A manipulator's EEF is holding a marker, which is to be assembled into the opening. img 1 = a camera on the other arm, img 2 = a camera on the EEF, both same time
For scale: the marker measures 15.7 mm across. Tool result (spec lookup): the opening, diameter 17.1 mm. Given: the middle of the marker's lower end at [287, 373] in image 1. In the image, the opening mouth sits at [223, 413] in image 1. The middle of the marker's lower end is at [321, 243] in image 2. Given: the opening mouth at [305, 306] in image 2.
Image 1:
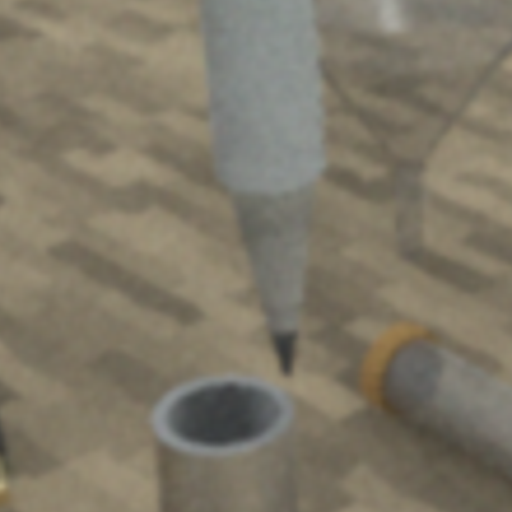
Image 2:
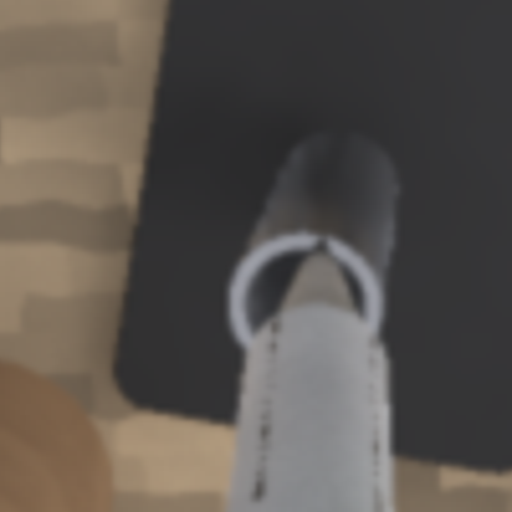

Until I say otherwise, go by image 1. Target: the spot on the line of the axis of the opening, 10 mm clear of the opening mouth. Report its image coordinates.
[219, 355]
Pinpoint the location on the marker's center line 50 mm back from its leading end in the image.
[263, 85]
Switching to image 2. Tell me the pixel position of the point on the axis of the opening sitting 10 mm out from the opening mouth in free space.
[298, 331]
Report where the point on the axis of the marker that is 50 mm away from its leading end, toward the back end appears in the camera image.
[313, 422]
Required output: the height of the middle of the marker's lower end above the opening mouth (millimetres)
4 mm
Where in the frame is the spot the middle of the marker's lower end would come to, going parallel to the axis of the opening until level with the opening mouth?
[323, 235]
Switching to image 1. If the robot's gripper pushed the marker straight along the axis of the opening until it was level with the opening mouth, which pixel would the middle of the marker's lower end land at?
[288, 394]
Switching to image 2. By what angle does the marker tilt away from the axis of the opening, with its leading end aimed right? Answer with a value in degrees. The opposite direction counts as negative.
-5.1
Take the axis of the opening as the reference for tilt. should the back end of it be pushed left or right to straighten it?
left
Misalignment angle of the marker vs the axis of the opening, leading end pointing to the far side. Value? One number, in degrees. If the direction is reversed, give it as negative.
-3.8
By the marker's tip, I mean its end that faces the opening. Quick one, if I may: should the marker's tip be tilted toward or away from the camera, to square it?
Away
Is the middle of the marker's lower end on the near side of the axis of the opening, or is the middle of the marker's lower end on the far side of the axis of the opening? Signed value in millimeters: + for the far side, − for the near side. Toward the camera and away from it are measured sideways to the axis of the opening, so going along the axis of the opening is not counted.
-11
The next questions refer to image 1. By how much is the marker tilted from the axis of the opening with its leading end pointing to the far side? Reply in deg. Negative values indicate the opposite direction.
6.1
